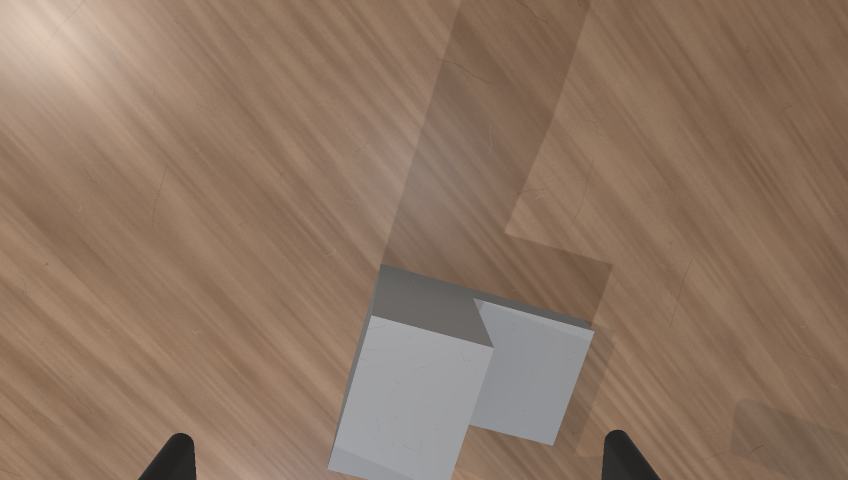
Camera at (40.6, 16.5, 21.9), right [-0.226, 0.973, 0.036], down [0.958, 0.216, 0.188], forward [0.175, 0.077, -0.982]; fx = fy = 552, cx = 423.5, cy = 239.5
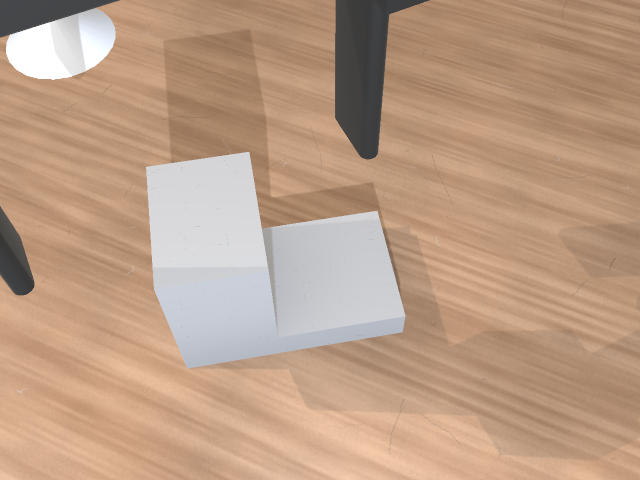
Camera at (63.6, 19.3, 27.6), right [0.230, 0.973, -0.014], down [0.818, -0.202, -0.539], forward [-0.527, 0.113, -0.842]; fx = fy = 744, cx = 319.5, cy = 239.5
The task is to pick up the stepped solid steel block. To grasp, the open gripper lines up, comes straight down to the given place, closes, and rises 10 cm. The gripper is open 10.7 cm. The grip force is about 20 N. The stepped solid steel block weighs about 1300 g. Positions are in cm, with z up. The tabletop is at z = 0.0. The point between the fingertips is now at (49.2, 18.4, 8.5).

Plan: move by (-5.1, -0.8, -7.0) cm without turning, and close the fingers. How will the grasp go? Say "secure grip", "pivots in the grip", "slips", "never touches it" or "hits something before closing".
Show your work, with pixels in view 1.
Open fingertips: (267, 231) and (552, 233)
Their height above the table: 1.5 cm
Way in: clear.
Between the pads: nothing. They close 0.4 cm to the side of it.
Answer: never touches it

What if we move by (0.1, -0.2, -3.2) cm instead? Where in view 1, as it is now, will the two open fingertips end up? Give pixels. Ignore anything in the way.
(226, 413) and (557, 411)
